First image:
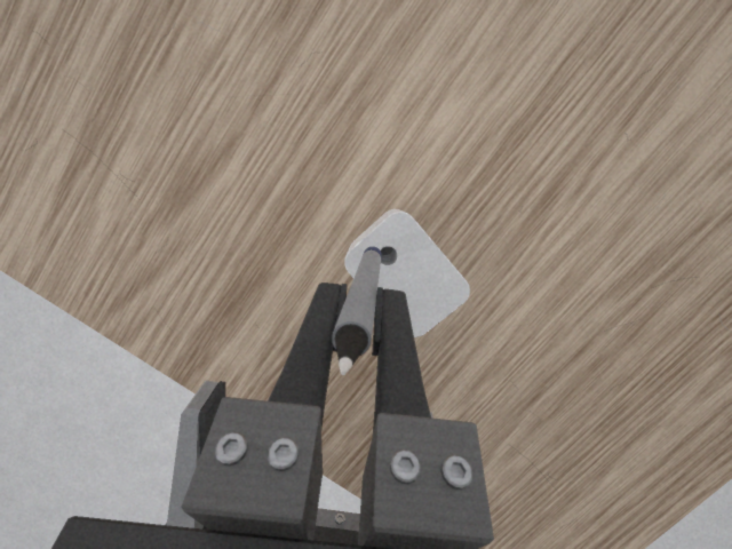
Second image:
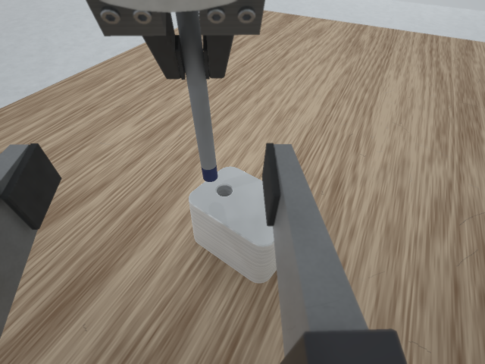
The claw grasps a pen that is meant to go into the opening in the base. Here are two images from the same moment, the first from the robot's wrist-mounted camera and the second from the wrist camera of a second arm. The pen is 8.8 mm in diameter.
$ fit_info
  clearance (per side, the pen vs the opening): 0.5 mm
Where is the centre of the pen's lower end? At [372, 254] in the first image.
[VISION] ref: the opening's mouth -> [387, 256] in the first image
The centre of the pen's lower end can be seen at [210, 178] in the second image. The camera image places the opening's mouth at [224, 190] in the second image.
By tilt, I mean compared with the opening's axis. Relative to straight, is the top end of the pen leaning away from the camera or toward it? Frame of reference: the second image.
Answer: It leans 3 degrees toward the camera.
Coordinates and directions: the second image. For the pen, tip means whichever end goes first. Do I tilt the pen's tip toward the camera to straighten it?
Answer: Yes.
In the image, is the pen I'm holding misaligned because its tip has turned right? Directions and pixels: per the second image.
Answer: Yes
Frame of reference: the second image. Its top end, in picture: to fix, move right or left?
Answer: right
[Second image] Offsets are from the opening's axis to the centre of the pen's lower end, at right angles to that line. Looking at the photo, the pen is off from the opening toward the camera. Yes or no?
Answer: No
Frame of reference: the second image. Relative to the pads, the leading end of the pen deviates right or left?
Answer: Right
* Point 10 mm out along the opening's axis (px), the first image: [388, 259]
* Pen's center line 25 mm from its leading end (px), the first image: [369, 267]
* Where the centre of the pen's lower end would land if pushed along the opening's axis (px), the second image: [211, 189]
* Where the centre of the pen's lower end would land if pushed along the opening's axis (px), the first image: [372, 252]
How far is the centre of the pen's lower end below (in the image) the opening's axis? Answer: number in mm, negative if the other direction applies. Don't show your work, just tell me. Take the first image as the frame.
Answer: -2.1
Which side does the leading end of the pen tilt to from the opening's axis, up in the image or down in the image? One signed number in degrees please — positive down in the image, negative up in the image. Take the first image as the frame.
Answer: -2
